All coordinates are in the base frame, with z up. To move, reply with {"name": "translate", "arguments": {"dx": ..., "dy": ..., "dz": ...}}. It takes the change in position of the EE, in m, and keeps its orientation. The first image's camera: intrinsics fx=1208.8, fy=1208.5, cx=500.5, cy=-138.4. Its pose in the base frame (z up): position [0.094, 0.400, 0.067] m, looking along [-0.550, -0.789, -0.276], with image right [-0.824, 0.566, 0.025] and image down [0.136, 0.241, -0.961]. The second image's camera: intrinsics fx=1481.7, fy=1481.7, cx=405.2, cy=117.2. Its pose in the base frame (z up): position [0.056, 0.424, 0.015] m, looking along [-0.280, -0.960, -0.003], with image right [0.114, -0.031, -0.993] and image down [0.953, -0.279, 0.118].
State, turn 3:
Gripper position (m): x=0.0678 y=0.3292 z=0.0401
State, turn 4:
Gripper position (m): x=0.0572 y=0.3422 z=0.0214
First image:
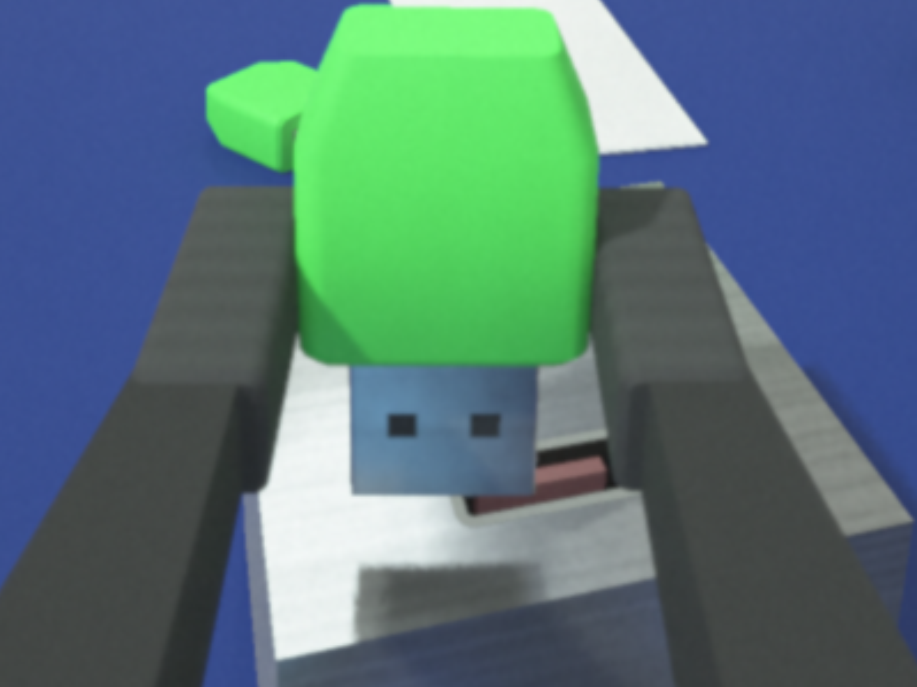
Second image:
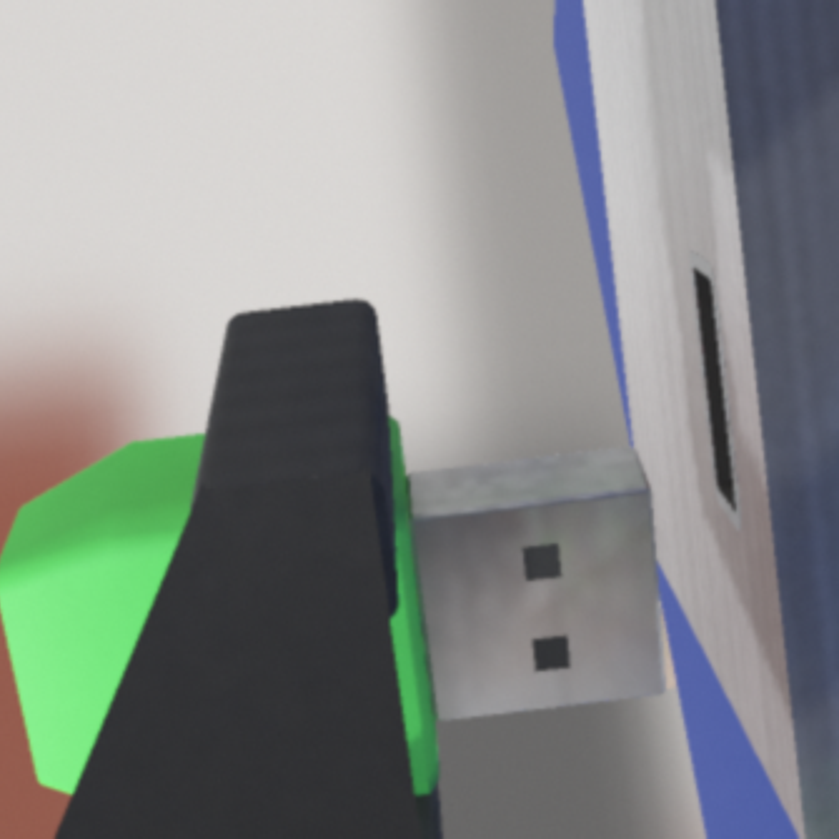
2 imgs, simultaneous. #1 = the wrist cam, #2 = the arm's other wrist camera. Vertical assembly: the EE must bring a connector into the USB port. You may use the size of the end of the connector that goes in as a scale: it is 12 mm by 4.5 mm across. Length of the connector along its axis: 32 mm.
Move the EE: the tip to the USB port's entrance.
{"name": "translate", "arguments": {"dx": -0.0087, "dy": -0.0002, "dz": -0.0048}}
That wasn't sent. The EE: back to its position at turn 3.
{"name": "translate", "arguments": {"dx": 0.0106, "dy": -0.0130, "dz": 0.0187}}
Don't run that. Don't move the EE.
{"name": "translate", "arguments": {"dx": 0.0000, "dy": 0.0000, "dz": 0.0000}}
